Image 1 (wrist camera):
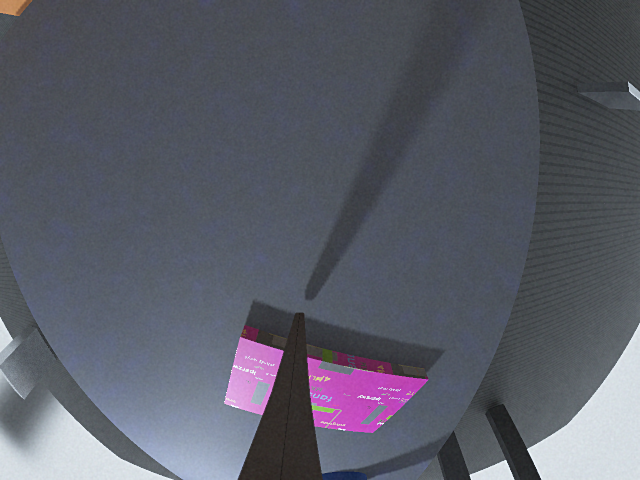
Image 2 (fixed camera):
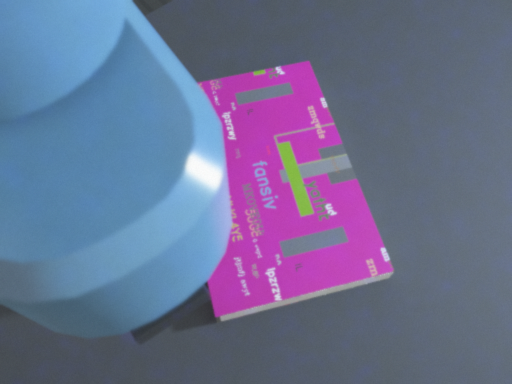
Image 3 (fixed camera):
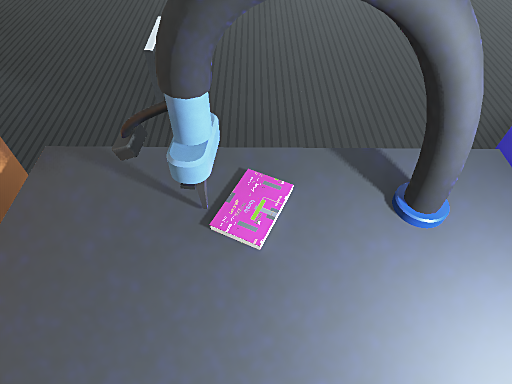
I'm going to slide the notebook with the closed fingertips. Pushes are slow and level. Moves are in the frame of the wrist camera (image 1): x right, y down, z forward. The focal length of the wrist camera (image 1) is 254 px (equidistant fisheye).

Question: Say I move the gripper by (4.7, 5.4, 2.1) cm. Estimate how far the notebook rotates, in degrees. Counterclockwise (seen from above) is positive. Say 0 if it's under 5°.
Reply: -11

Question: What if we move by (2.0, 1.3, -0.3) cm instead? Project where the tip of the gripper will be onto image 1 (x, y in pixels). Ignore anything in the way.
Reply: (333, 338)

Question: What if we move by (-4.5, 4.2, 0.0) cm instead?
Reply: (234, 372)
